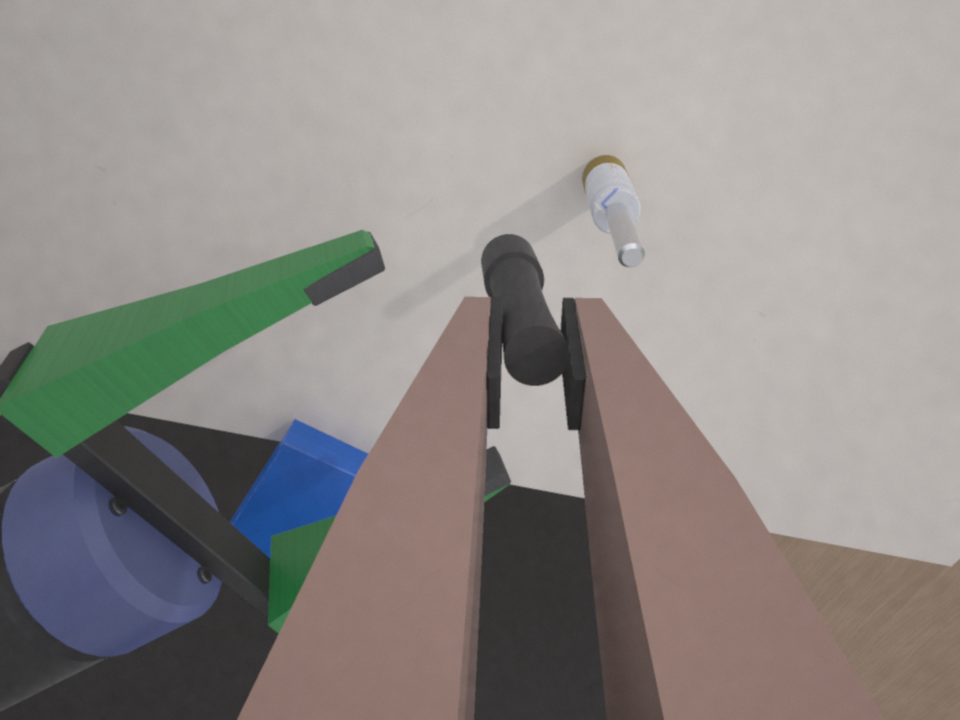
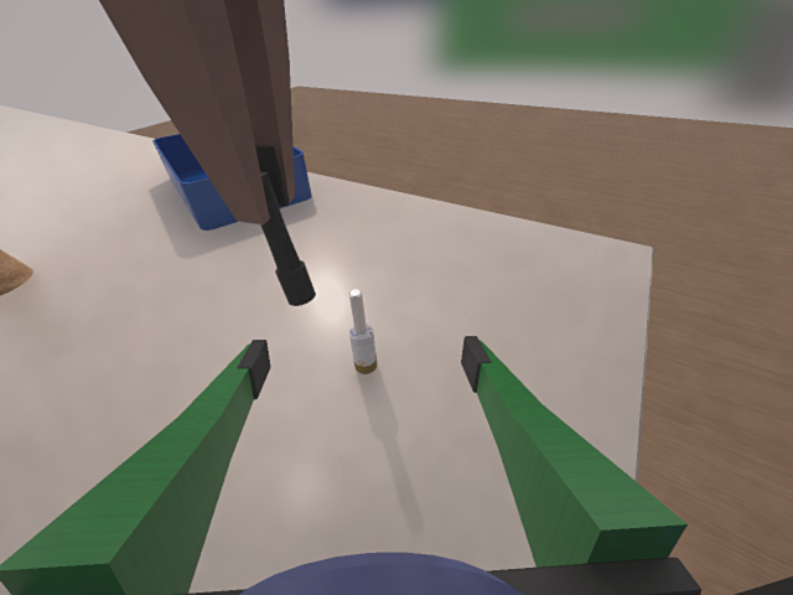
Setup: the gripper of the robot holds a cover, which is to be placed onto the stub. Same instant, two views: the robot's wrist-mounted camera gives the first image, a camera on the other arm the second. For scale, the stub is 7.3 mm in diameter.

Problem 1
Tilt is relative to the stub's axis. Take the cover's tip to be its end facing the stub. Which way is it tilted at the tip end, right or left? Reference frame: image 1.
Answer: left
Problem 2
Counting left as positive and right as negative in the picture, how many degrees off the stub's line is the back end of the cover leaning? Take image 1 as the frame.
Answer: -7°
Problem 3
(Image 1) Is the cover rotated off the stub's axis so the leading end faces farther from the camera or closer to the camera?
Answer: farther
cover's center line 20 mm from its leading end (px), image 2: x=286, y=259
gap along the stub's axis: 22 mm
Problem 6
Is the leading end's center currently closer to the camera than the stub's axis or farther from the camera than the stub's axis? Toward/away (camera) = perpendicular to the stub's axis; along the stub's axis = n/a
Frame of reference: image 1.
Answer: closer
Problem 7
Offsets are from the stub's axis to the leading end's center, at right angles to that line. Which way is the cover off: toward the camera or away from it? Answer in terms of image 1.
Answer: Toward the camera, 17 mm.
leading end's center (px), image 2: x=302, y=298
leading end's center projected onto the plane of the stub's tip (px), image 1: x=508, y=223
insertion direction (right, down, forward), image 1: [0.04, -0.58, 0.82]
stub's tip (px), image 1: x=632, y=257
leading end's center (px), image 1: x=508, y=260
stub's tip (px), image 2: x=355, y=292
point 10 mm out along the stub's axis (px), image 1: x=638, y=274
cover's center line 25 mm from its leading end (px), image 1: x=518, y=295
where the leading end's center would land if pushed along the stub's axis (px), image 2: x=311, y=331
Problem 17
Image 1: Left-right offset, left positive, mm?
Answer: 30 mm
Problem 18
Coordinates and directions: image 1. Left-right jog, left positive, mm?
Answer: -30 mm
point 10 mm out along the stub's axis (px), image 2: x=353, y=278
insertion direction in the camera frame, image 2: [0.04, 0.75, 0.66]
